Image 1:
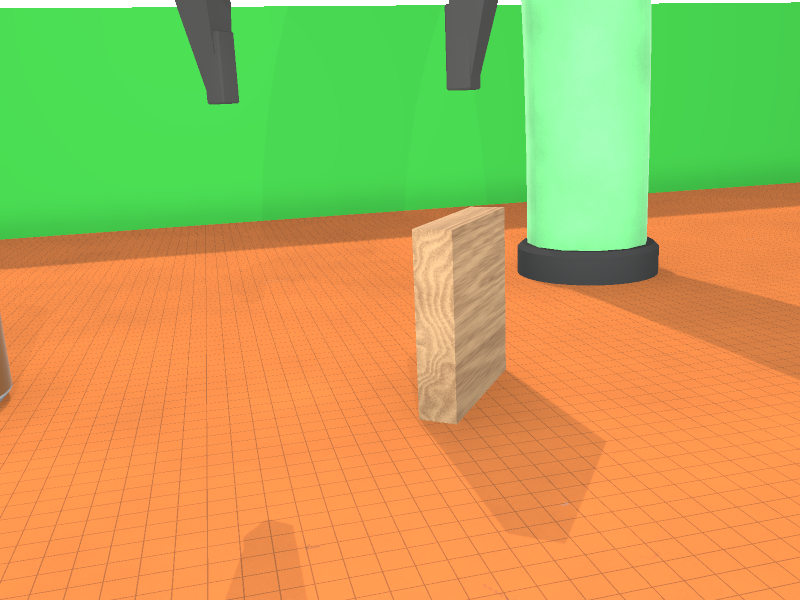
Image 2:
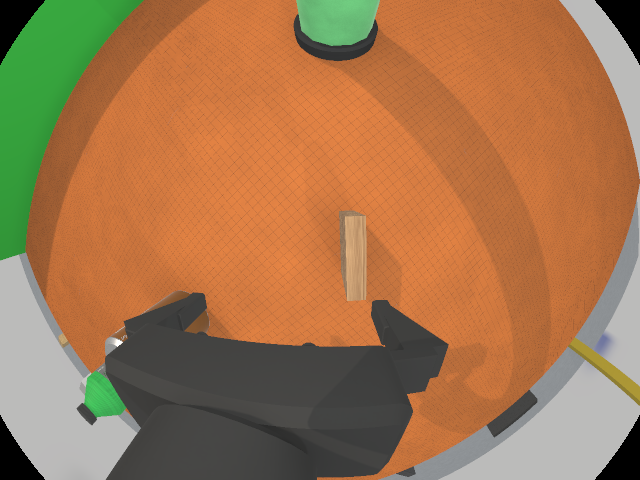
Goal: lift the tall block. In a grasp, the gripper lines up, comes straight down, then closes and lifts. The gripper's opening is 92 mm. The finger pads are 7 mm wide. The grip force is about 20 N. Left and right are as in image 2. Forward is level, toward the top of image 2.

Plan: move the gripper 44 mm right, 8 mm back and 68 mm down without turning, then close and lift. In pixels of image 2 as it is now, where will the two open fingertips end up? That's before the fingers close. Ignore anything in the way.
(295, 277) and (405, 277)

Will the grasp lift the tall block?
Yes.

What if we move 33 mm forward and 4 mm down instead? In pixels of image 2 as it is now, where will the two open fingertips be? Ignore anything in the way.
(202, 242) and (373, 244)

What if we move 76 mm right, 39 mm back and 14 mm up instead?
(340, 379) and (480, 360)
